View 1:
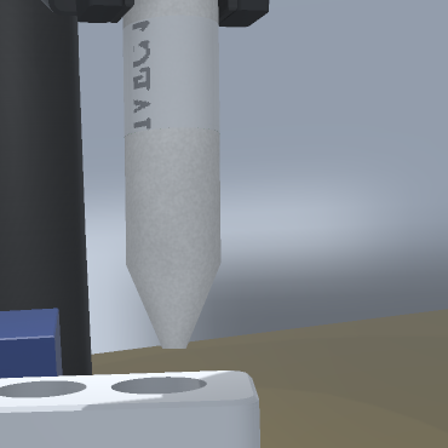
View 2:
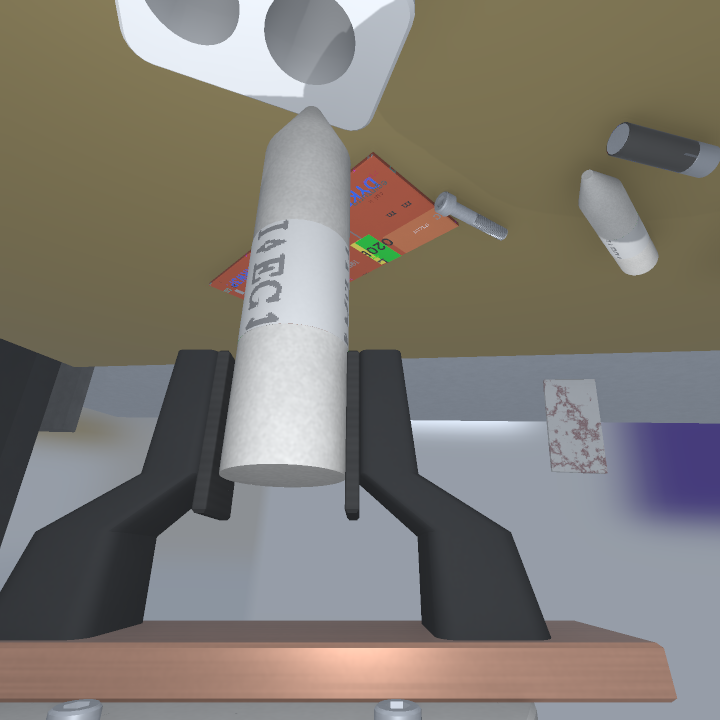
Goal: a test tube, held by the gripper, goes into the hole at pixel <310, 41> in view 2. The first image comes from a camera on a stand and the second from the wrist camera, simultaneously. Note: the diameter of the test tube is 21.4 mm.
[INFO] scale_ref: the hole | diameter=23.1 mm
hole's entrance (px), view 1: (158, 385)
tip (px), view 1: (174, 348)
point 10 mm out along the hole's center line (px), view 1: (156, 344)
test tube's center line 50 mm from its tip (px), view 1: (171, 128)
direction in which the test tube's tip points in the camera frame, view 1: [0.02, 1.00, 0.03]
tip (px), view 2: (312, 115)
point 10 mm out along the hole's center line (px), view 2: (305, 68)
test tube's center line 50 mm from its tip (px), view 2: (300, 260)
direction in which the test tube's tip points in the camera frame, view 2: [0.00, -0.90, 0.44]
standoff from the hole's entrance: 10.5 mm
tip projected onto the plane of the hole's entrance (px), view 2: (316, 88)
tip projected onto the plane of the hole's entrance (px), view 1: (176, 393)
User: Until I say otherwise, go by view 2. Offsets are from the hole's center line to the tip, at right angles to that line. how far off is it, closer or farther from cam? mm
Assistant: farther, 12.0 mm
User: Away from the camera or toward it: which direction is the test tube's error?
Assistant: Away from the camera.
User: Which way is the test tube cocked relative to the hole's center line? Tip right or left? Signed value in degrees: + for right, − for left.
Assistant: -2
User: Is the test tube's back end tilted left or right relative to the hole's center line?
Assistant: right
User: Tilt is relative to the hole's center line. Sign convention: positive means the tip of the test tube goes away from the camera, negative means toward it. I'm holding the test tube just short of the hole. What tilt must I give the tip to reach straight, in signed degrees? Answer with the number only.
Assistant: -7
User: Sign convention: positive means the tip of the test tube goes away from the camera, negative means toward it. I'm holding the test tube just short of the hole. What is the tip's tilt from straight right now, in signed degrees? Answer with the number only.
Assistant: 7
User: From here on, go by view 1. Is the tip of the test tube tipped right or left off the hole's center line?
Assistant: left
